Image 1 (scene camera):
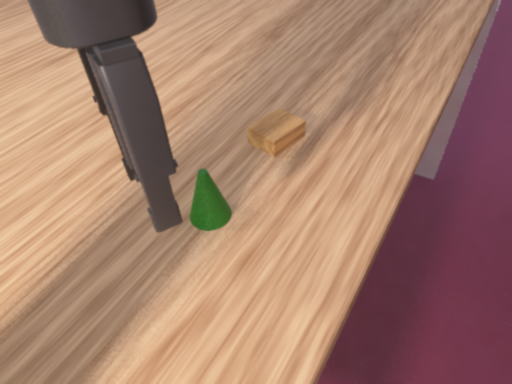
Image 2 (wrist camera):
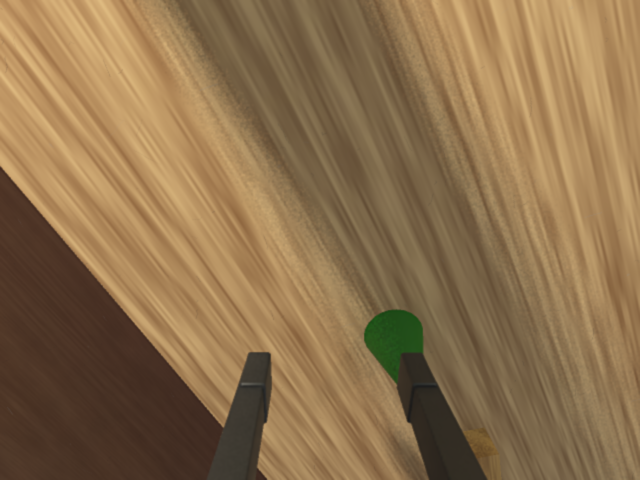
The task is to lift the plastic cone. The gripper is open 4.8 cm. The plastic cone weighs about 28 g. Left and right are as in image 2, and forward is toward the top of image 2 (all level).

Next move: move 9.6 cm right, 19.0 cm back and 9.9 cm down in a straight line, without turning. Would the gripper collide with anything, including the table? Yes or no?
Yes
